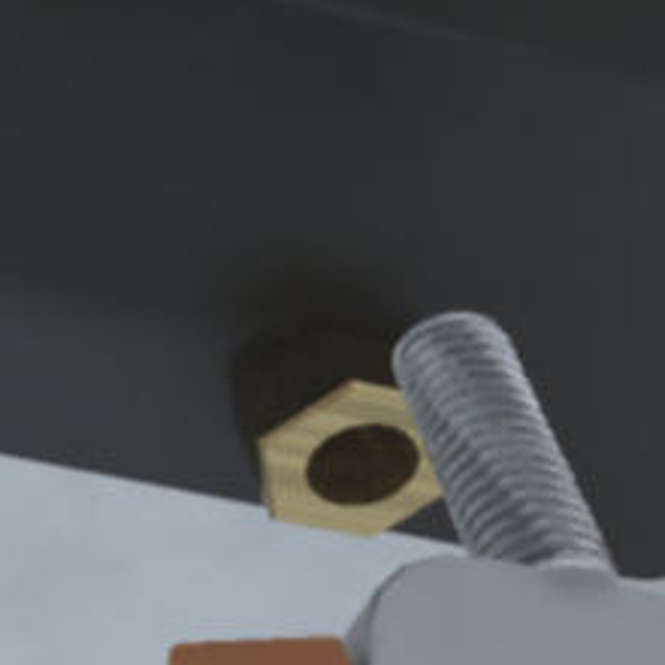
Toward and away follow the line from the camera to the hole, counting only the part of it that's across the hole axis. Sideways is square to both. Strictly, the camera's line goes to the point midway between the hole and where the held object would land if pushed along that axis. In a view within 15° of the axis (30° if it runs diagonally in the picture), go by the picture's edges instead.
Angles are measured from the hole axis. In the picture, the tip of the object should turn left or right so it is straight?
left
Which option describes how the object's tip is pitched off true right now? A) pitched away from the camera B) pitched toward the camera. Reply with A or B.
B
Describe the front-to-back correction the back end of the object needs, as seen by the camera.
Leaning toward the camera
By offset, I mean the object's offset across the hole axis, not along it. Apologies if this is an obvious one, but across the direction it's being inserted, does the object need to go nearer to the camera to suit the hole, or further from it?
further
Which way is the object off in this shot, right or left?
It's off to the right.
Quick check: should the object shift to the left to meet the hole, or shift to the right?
It should shift to the left.
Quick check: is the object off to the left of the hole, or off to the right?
It's off to the right.
